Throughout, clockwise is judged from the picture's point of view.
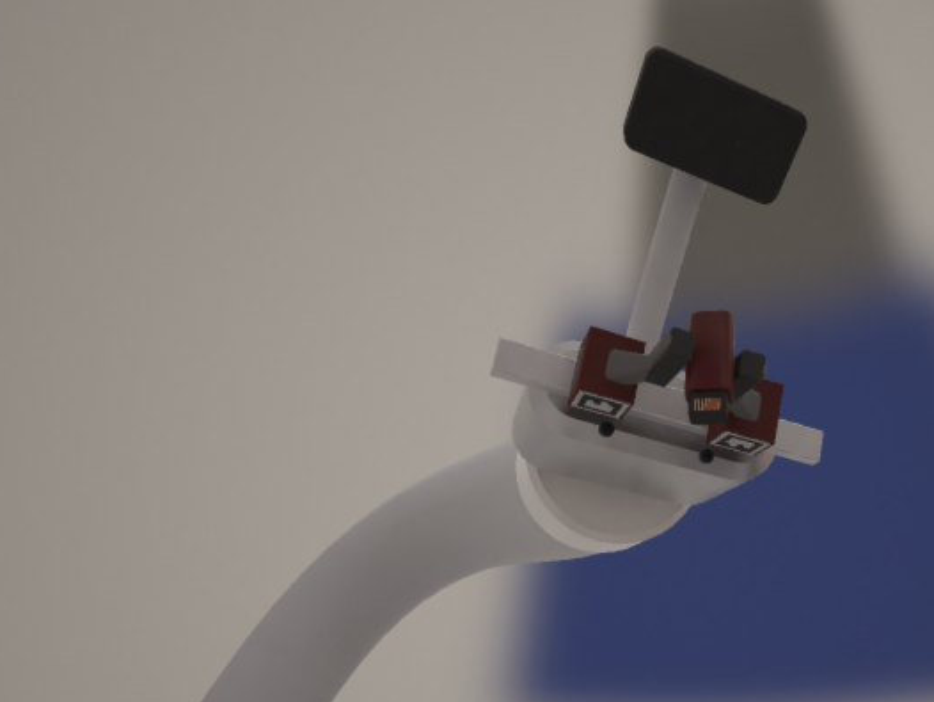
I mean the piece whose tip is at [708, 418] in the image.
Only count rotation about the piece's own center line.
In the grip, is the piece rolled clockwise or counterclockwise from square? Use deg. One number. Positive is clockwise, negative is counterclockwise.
-28.0
